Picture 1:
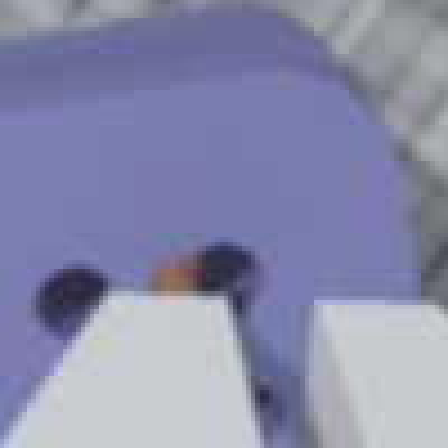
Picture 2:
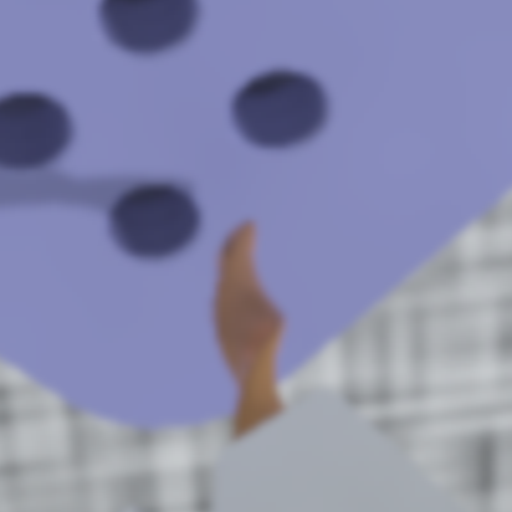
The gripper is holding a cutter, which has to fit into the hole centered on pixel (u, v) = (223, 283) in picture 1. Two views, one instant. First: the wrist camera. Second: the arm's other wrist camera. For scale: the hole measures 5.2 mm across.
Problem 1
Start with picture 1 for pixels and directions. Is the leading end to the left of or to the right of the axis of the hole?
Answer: left
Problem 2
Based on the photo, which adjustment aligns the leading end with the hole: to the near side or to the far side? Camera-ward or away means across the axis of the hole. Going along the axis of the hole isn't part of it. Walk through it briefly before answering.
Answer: Picture 1: leading end at (174, 268), hole at (223, 283)
Picture 2: leading end at (236, 246), hole at (153, 225)
Let g be the gap along the axis, d the offset away from picture 1's camera, and s the offset to the right in picture 1
s ≈ -2.7 mm
In picture 1 it looks -1.8 mm out along the axis: 0.39 g + 0.92 d + 0.02 s = -1.8
In picture 2 it looks 2.0 mm out along the axis: 0.62 g - 0.55 d + 0.56 s = 2.0
Solving: g = 2.9 mm, d = -3.1 mm
Answer: far side
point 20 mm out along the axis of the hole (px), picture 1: (270, 418)
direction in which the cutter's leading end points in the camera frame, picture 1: [-0.03, -0.22, 0.98]
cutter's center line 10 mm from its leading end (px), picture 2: (258, 370)
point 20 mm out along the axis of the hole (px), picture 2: (205, 479)
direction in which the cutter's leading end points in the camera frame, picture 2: [0.00, -0.53, 0.85]
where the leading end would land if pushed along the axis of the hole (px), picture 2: (228, 214)
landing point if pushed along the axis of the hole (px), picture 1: (169, 252)
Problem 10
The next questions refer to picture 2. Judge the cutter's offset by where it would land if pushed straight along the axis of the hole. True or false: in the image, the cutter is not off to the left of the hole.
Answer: True
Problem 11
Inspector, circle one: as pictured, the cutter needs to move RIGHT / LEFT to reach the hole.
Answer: Left
